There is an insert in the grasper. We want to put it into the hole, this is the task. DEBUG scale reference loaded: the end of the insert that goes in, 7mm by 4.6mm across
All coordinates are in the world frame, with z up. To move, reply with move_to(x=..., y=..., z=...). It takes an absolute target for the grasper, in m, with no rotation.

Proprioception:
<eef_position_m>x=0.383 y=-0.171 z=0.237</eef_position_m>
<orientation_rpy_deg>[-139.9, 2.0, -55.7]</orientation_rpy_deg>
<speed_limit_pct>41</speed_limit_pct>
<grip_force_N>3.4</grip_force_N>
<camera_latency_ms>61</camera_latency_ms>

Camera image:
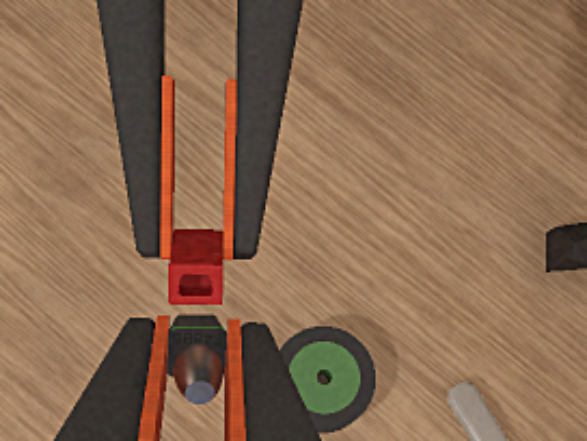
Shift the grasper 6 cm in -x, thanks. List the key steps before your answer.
Now at x=0.383 y=-0.171 z=0.237
Move by x=-0.060 y=0.000 z=0.000
x: 0.383 - 0.060 = 0.323
y: -0.171 + 0.000 = -0.171
z: 0.237 + 0.000 = 0.237
Answer: move_to(x=0.323, y=-0.171, z=0.237)
